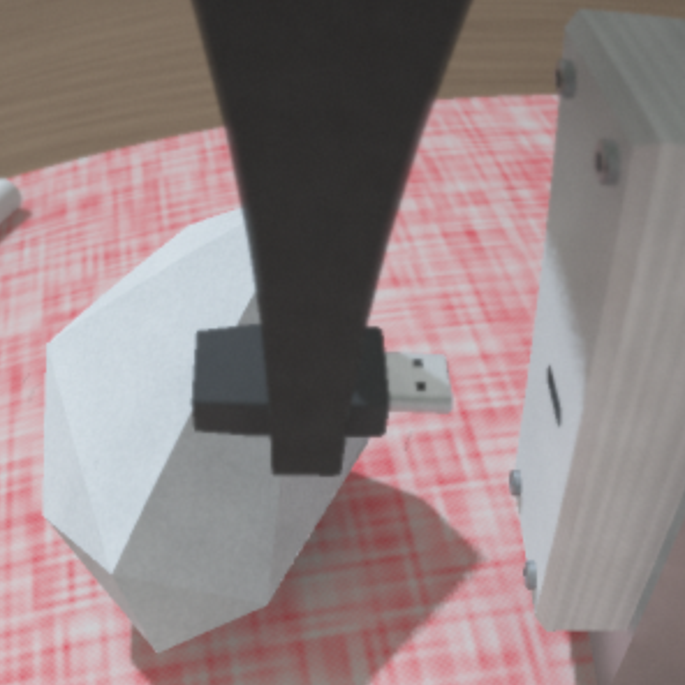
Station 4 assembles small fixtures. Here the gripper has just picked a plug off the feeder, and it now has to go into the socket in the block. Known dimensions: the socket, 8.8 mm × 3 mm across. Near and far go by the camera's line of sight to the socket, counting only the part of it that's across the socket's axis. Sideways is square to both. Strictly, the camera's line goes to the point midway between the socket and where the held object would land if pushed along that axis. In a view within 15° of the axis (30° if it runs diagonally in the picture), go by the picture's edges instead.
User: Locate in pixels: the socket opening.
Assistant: (554, 395)
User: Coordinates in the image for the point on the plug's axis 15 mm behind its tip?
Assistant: (309, 379)
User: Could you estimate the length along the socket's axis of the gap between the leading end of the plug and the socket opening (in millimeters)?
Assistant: 11.9
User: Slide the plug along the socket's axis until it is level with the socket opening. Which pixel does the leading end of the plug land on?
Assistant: (556, 383)
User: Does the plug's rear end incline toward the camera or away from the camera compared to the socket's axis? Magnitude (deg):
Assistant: 5 degrees toward
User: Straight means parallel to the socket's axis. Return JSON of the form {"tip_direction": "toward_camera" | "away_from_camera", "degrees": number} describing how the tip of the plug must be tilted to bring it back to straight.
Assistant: {"tip_direction": "toward_camera", "degrees": 5}
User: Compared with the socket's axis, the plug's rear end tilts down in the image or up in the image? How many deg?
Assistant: 5 degrees up
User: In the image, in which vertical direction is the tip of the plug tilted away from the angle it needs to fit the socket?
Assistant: Down
